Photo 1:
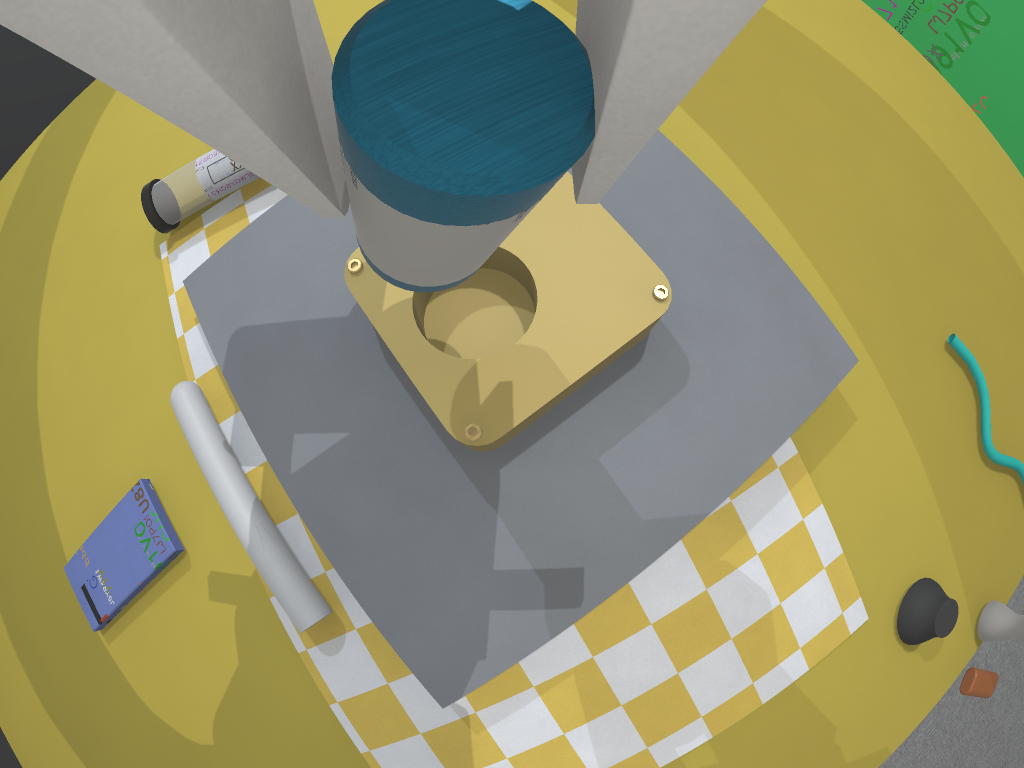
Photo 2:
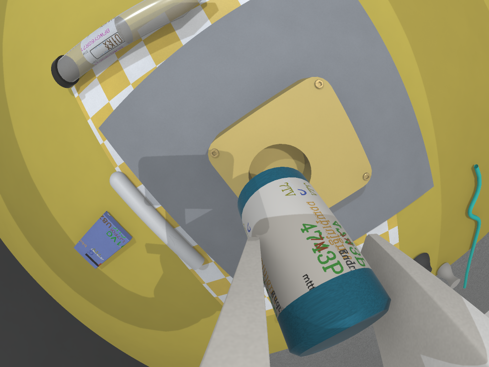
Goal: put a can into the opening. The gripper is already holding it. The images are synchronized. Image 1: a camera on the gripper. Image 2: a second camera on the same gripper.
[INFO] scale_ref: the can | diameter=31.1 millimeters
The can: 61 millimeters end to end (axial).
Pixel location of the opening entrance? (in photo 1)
(474, 298)

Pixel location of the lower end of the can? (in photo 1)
(425, 227)

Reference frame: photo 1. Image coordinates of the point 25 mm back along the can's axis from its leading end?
(437, 185)

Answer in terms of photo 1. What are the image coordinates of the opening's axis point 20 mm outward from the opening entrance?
(466, 268)

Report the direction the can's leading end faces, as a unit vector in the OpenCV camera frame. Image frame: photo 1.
[-0.26, -0.04, 0.96]

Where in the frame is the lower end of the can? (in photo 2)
(272, 195)

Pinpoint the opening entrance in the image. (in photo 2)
(280, 175)

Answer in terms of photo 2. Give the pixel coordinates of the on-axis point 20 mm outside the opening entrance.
(285, 190)

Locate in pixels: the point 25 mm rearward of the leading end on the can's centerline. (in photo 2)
(296, 240)

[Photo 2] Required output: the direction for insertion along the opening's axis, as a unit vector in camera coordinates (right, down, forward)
[0.01, -0.42, 0.91]

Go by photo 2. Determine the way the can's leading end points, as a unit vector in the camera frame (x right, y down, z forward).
[-0.26, -0.60, 0.76]

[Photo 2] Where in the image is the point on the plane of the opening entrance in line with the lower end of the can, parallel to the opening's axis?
(266, 168)

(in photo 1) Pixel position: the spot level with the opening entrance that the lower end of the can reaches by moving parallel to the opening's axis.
(447, 287)

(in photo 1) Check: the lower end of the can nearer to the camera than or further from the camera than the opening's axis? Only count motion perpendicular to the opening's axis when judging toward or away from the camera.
Further

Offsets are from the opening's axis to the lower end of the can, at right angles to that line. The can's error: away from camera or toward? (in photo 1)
Away from the camera.

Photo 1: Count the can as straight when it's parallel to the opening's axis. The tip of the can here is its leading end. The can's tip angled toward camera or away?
away

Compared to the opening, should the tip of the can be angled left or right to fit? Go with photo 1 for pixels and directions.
Right.

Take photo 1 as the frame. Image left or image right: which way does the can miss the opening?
Image left

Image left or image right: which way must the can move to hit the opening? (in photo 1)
Image right

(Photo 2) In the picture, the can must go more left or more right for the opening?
More right

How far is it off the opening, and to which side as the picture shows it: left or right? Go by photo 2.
6.3 mm to the left
